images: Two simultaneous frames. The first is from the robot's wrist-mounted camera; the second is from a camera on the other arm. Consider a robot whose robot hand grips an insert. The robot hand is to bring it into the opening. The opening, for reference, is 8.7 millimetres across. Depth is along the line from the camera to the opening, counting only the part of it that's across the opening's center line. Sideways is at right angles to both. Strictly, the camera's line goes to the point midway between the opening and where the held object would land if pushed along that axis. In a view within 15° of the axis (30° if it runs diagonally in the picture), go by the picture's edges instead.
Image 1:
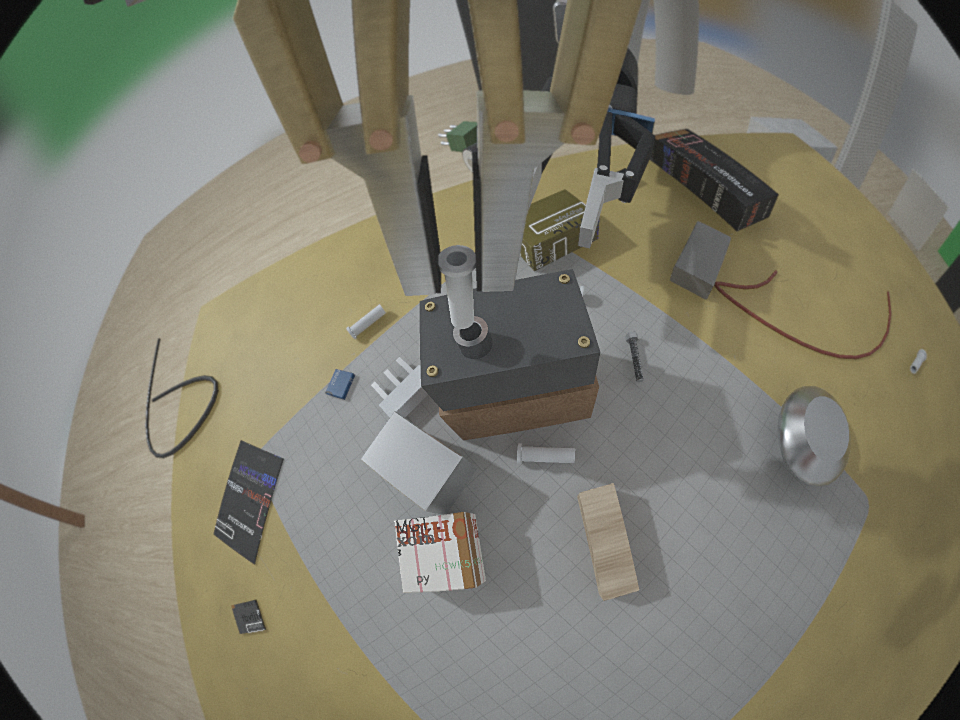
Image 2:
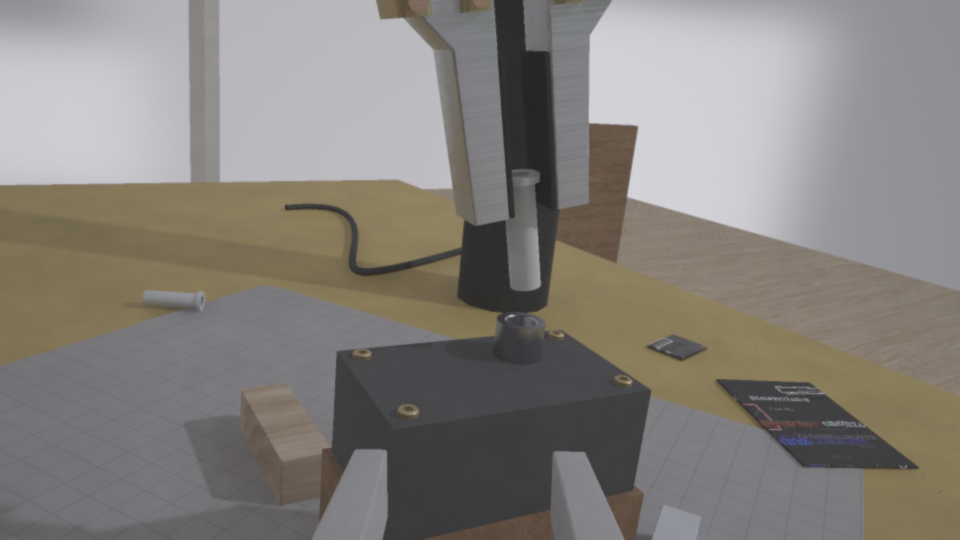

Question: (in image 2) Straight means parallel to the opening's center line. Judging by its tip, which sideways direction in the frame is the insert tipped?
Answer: Right
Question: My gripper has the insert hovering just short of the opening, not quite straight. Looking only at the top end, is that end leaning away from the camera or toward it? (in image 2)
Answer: Toward the camera.
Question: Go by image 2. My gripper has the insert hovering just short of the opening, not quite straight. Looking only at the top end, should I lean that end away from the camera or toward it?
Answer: Away from the camera.
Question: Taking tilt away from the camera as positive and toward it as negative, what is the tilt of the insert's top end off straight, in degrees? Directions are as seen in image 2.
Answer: -5°
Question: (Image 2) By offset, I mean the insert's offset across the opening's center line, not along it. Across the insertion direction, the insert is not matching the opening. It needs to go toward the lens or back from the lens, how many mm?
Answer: Toward the lens, 1 mm.
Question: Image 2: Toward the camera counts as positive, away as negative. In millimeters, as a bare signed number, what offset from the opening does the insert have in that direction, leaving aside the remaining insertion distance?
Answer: -1
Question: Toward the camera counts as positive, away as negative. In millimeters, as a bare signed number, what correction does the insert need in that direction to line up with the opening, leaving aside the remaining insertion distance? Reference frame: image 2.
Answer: 1
